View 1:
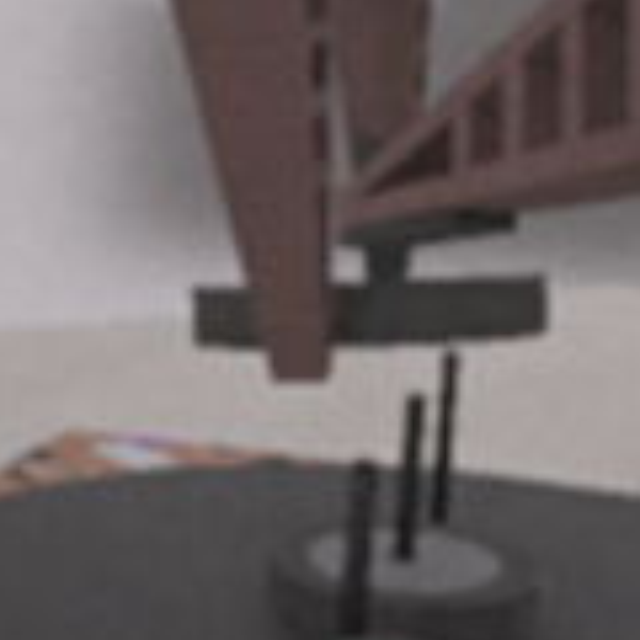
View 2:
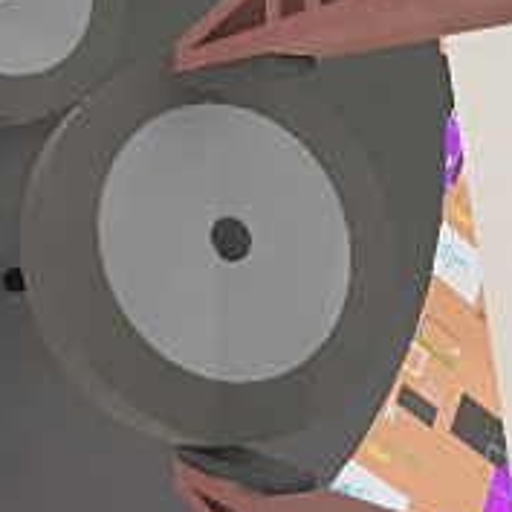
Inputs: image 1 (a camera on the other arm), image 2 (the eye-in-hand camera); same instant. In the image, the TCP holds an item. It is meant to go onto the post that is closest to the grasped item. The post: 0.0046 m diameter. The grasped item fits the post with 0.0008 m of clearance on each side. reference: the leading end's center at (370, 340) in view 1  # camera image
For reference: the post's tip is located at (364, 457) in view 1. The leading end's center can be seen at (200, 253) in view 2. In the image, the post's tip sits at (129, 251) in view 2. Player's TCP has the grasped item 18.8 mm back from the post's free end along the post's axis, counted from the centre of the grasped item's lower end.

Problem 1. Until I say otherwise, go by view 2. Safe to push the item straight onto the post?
Not yet. Swing the item's rear end 6° toward the bottom of the picture and 6° to the far side, pivoting on its leading end. Shift the item 2.7 mm toward the top of the picture. Then push it straight on.
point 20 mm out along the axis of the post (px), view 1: (374, 330)
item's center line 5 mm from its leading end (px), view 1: (369, 307)
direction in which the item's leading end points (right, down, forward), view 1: [0.04, 1.00, 0.06]
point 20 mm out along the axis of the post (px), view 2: (203, 233)
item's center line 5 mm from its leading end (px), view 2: (216, 245)
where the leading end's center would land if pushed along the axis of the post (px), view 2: (131, 269)
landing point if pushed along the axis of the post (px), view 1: (361, 461)

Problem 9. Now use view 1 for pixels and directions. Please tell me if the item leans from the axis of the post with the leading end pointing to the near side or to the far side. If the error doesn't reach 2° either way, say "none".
near side

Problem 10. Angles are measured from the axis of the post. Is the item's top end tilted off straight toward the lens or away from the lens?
Away from the lens, 7 degrees.
